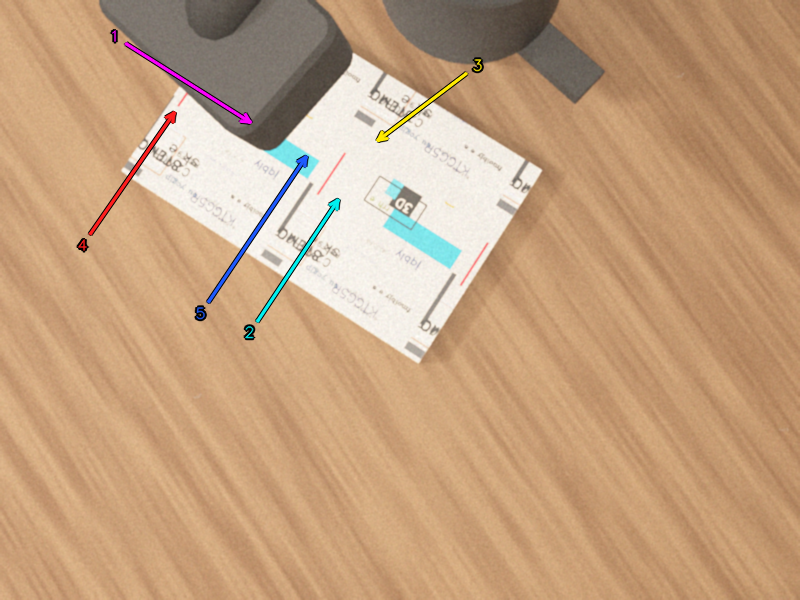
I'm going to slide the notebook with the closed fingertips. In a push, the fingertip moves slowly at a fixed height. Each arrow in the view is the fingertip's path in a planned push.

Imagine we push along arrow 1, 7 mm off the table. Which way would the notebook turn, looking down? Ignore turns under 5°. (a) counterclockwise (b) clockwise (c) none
c
